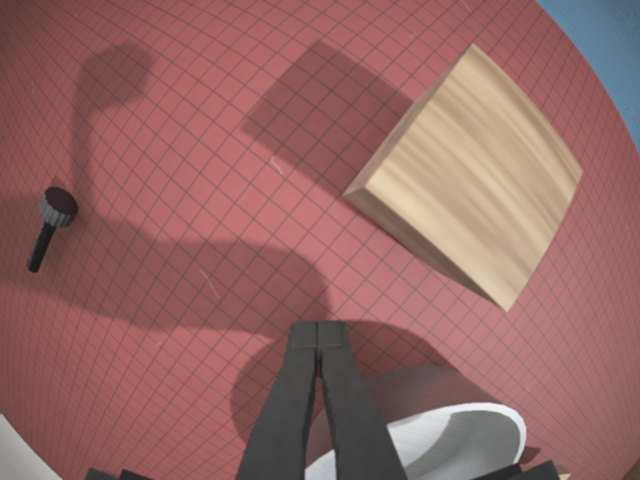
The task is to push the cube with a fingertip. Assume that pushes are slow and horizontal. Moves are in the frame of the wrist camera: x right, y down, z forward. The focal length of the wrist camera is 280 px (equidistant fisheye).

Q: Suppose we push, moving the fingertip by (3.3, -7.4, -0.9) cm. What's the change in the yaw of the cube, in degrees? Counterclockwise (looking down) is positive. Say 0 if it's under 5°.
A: -29

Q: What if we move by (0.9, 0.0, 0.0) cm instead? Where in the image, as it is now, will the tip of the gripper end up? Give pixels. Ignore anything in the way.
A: (339, 338)

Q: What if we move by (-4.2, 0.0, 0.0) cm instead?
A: (225, 334)
